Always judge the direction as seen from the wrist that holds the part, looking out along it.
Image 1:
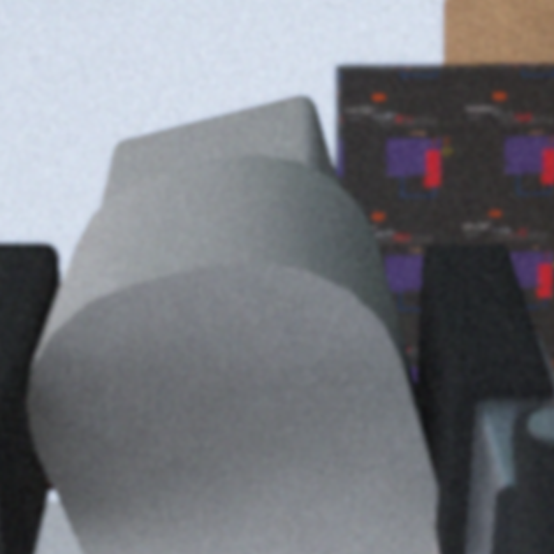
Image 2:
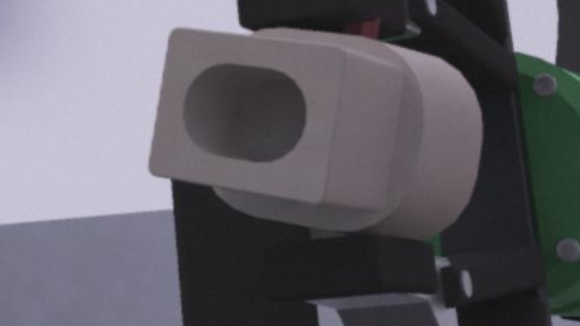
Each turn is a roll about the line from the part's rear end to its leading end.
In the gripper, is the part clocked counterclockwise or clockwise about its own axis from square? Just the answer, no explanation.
counterclockwise

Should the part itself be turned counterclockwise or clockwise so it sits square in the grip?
clockwise
